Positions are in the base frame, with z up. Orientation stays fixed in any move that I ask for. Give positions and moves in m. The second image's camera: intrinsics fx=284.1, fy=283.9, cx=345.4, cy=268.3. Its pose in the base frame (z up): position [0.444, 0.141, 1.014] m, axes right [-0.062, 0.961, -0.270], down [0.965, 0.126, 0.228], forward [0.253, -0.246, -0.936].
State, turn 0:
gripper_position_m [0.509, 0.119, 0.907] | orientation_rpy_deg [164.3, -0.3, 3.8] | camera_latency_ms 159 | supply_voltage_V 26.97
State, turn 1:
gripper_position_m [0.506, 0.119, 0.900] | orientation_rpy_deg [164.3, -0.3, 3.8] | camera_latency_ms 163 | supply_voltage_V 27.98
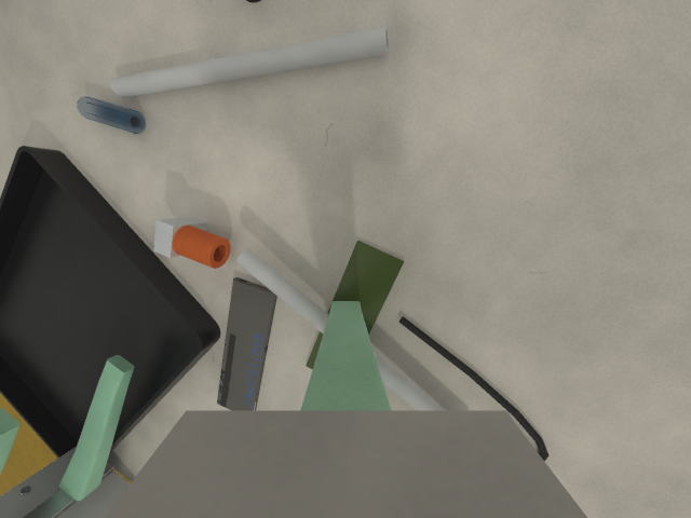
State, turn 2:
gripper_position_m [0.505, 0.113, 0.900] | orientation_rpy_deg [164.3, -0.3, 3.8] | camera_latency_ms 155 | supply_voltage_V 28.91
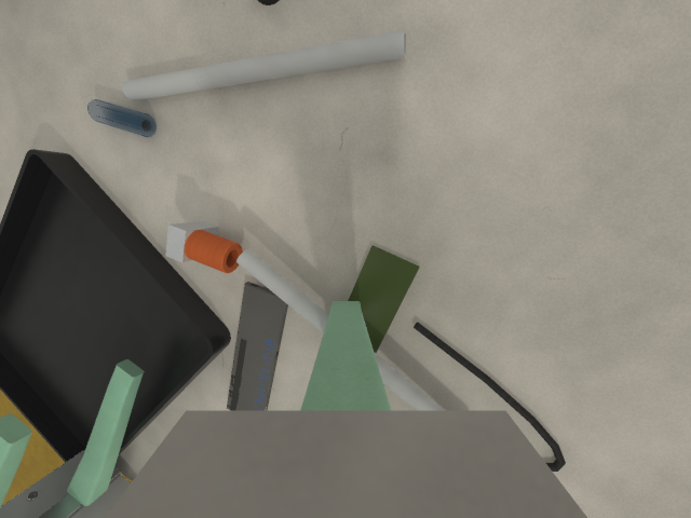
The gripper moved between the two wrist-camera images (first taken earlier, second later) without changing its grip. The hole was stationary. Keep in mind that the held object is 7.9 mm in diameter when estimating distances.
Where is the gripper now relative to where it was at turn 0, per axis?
[-0.004, -0.006, -0.007]

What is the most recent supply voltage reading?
28.91 V

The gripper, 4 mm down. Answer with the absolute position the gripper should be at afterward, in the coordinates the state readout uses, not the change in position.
[0.505, 0.113, 0.896]
